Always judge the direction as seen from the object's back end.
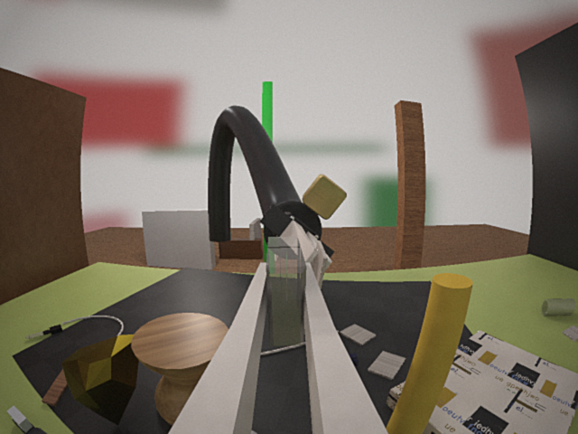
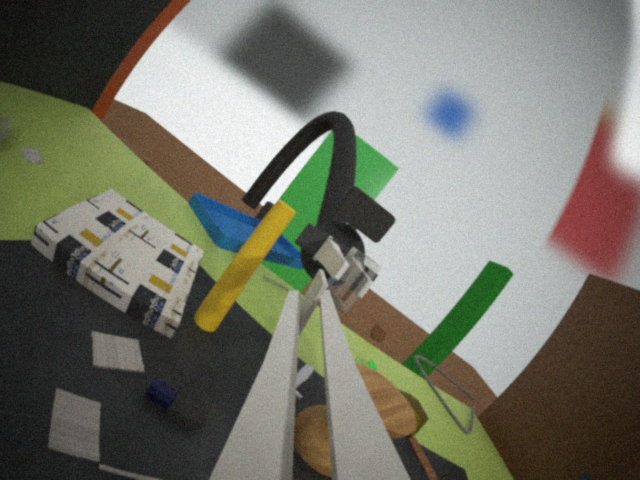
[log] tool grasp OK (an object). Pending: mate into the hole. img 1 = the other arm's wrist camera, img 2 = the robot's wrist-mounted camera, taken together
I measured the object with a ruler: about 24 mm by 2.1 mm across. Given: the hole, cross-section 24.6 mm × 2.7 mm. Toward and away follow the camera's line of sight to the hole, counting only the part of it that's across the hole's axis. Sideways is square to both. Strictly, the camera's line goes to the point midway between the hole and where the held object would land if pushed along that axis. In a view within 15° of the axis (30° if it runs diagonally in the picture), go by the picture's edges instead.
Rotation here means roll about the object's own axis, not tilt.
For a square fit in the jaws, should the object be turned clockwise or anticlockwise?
Anticlockwise

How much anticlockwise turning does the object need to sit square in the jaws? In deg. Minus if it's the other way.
30
